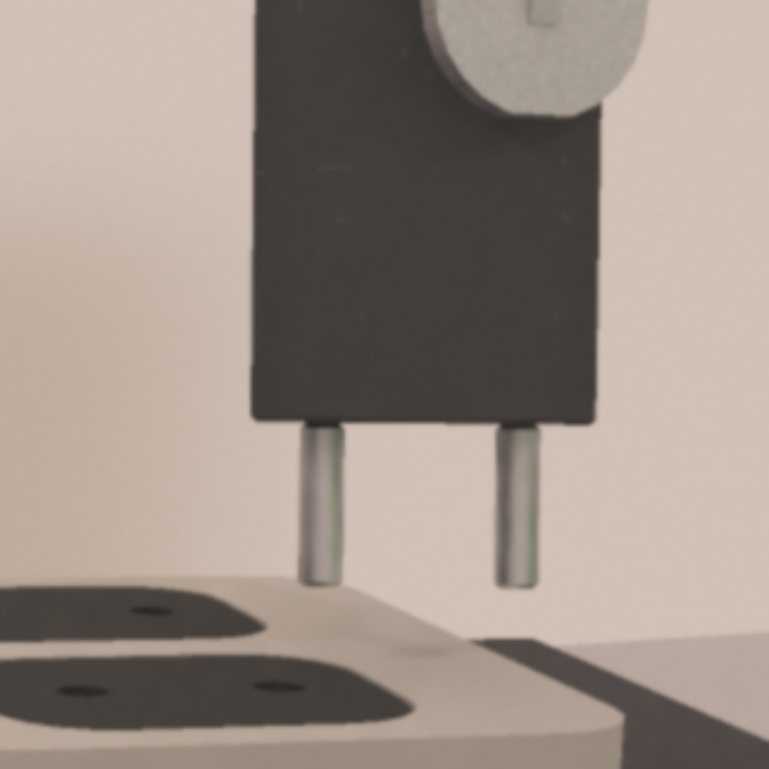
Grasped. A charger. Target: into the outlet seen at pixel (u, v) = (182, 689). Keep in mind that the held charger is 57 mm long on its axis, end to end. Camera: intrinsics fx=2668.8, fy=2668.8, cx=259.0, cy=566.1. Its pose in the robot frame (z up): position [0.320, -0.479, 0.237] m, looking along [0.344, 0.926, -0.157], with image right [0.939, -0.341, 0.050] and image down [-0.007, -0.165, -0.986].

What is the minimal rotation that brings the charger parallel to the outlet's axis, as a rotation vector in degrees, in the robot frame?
[6, 0, 0]
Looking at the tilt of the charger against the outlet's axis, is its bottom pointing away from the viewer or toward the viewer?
toward
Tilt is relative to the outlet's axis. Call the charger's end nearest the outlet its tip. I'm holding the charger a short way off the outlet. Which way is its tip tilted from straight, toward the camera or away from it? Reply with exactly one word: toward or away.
toward
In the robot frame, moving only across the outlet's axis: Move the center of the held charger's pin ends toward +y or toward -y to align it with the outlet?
-y
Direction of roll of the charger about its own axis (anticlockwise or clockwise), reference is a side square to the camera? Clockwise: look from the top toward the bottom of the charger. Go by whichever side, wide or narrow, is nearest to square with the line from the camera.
anticlockwise
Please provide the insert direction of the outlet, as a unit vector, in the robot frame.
[0.00, 0.00, -1.00]
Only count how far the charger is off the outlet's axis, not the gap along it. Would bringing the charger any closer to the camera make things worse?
No
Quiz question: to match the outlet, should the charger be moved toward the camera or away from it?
Toward it
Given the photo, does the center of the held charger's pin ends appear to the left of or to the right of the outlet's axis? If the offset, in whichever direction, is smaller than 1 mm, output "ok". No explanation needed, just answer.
right
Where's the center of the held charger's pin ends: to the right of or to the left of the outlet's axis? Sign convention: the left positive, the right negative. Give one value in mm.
-22
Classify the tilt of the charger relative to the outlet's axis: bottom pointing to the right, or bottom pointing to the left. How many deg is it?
right, 2°
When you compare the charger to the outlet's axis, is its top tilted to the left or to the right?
left
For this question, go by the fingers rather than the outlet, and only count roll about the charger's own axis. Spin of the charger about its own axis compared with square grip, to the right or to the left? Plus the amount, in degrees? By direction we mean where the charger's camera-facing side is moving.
left, 21°
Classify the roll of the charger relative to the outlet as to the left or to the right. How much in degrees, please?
left, 21°
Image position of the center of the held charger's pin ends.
[418, 587]
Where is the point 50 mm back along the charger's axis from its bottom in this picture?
[425, 68]
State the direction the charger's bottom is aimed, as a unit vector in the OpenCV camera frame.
[-0.01, 1.00, 0.05]
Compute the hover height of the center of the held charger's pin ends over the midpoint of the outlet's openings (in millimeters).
8 mm
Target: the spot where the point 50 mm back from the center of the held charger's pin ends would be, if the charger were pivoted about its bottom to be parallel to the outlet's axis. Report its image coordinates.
[449, 64]
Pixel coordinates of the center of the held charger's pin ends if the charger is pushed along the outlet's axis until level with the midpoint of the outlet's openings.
[413, 667]
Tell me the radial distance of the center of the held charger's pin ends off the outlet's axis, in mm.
27 mm
